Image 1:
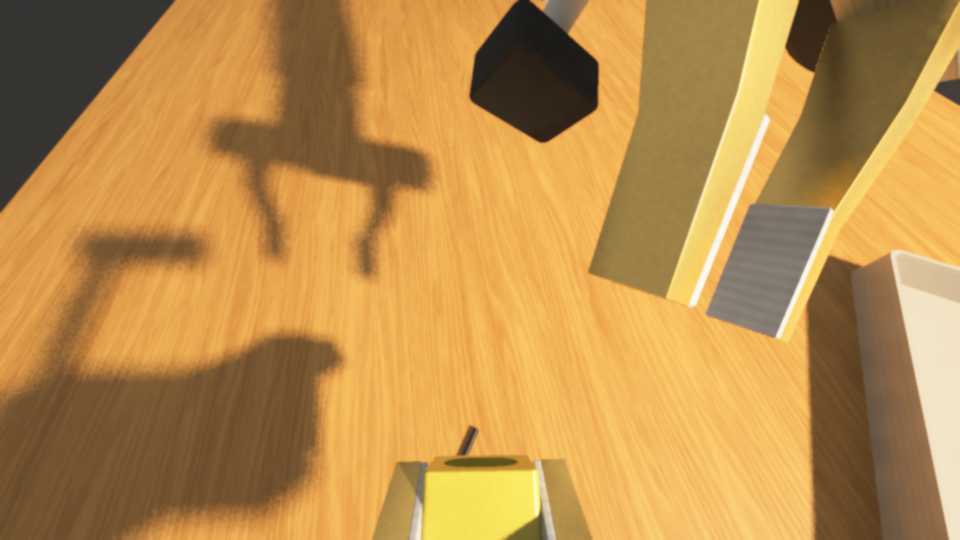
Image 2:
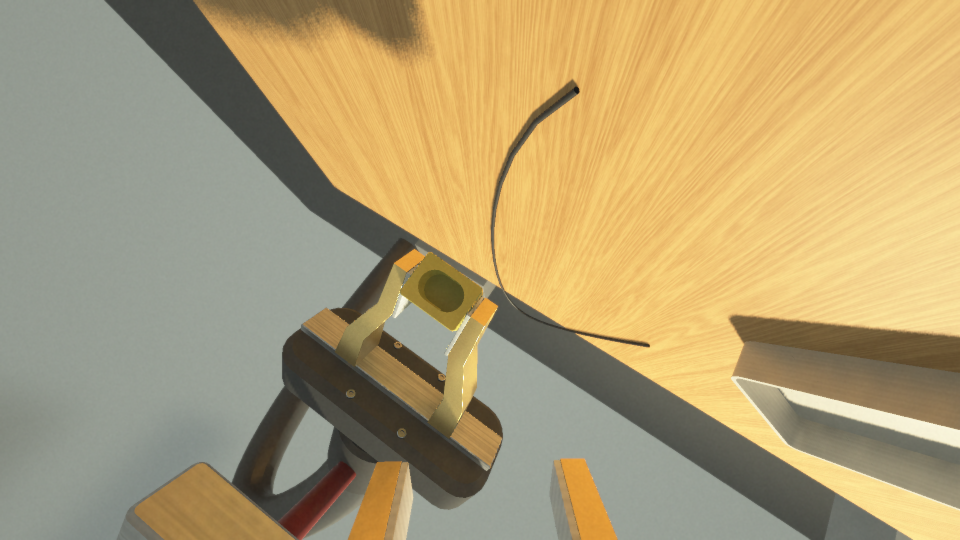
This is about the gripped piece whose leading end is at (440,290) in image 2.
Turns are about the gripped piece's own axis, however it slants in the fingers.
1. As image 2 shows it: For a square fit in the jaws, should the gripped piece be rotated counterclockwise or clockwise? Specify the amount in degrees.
Counterclockwise, 1°
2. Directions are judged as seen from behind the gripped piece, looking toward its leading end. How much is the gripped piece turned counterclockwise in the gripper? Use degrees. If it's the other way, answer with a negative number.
1
